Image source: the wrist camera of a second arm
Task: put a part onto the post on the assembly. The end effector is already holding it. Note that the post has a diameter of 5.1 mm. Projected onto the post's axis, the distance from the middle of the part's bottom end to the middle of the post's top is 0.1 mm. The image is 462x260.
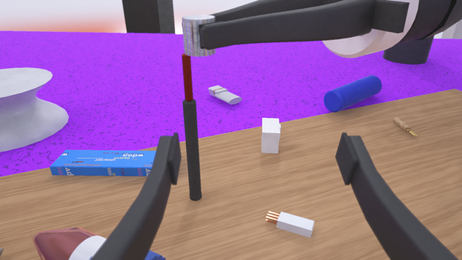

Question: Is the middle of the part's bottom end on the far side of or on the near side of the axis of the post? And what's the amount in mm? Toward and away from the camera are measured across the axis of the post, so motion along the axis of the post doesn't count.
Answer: Unclear from this view: somewhere between 8.0 mm to the near side and 2.0 mm to the far side. A closer look or another angle would help.
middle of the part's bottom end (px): [200, 52]
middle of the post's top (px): [185, 53]
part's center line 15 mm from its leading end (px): [198, 25]
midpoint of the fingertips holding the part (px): [192, 34]
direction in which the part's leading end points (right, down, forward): [0.00, 0.89, 0.46]
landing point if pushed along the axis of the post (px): [200, 52]
